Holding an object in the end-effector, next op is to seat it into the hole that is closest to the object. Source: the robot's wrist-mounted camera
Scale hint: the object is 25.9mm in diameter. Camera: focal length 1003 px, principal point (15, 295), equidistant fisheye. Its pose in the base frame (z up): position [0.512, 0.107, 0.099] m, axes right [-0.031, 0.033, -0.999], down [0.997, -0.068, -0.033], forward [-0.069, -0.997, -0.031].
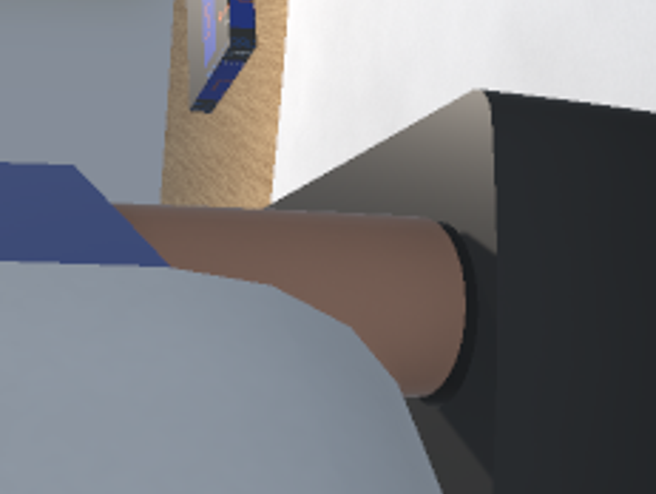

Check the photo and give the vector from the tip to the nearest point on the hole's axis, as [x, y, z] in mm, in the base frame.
[1.0, -0.9, 0.0]

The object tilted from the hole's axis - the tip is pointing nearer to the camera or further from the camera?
further

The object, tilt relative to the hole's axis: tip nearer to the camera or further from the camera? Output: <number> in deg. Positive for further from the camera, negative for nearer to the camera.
5.6

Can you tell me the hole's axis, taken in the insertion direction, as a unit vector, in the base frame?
[0.00, 0.00, -1.00]

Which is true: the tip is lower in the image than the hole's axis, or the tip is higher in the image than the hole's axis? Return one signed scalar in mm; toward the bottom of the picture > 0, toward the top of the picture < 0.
-1

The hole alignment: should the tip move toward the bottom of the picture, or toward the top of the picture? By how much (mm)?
1 mm down

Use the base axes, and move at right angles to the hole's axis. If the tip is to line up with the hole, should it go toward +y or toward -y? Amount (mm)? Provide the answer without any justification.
1 mm -y

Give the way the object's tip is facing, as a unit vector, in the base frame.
[-0.02, -0.10, -1.00]

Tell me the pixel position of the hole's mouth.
(435, 314)

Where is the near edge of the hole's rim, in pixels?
(477, 316)

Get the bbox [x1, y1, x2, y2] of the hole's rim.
[399, 221, 477, 406]

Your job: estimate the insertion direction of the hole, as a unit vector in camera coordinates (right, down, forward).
[1.00, 0.03, 0.03]

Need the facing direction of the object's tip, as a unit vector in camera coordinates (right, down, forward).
[0.99, 0.02, 0.13]

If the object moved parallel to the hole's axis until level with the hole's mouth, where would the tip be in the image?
(437, 307)
